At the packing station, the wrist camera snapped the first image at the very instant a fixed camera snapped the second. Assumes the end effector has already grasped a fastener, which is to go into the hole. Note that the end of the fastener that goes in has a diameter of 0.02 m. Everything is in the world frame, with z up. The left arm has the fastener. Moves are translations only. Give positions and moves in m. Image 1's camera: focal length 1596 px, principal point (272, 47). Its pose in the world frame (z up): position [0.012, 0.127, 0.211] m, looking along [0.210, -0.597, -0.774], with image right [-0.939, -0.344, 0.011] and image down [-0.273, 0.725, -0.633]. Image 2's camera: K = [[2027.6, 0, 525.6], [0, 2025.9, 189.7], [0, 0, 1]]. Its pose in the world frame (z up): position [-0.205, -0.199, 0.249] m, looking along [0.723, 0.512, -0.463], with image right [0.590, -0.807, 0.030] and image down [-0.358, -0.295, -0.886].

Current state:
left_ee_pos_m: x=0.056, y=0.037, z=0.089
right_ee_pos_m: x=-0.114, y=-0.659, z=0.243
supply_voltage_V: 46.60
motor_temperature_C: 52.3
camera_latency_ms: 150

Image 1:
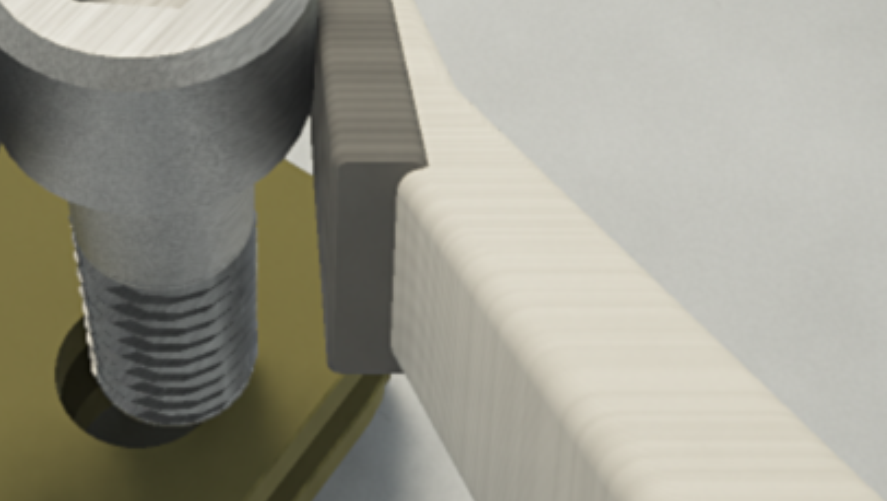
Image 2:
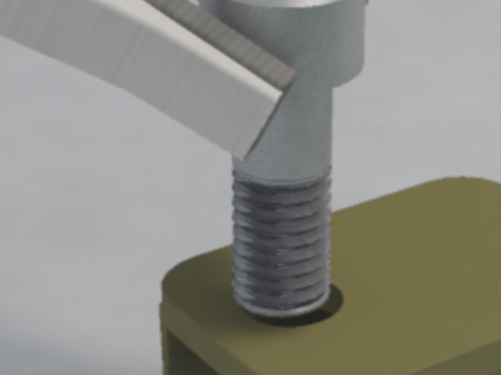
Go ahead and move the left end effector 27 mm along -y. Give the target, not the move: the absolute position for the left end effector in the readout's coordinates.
x=0.056, y=0.010, z=0.089
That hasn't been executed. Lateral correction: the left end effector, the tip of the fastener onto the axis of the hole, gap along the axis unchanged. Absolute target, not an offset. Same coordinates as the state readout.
x=0.060, y=0.038, z=0.089
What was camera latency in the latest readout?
150 ms
